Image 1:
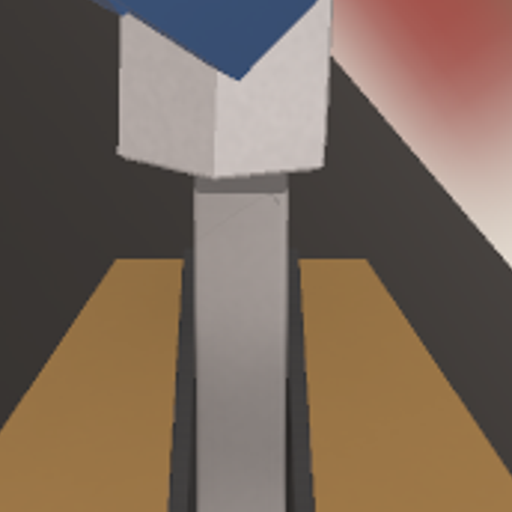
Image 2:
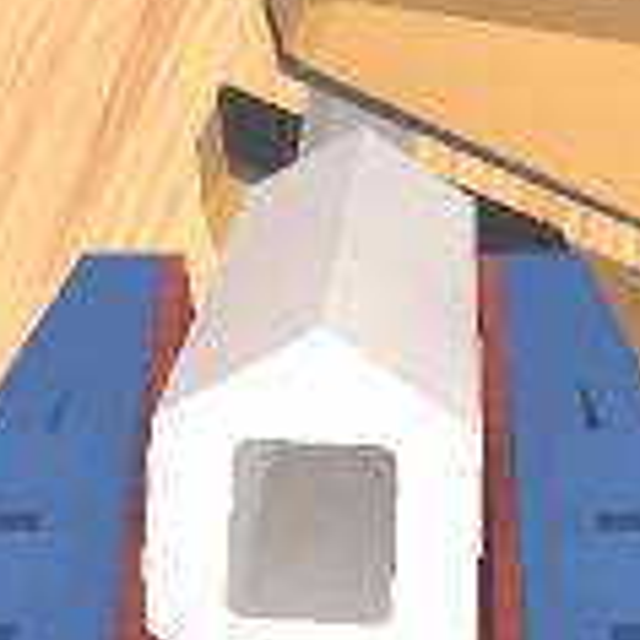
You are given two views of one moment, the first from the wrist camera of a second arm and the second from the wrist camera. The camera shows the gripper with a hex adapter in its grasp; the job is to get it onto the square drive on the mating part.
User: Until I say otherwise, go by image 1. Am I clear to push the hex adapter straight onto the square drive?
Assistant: Not yet. Tilt the hex adapter's rear end 2 deg to the left and 3 deg toward the viewer, pivoting on its leading end. Twist it 25 deg clockwise, as seen from its rear end. Move the hex adapter 1.1 mm to the right and 1.3 mm away from the viewer. Then slide it straight on.
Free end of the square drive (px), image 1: (241, 176)
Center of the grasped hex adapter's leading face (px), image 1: (225, 148)
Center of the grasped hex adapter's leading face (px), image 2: (359, 259)
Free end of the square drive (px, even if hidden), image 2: (348, 215)
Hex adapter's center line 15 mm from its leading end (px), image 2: (339, 371)
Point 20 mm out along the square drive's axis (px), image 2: (334, 384)
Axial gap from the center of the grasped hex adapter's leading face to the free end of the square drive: 2.5 mm
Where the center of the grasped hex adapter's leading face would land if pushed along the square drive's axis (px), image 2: (360, 241)
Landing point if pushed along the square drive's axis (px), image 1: (225, 183)
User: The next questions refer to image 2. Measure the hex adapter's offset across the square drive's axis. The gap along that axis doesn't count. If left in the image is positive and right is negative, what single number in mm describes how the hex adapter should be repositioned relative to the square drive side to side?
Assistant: +0.8 mm
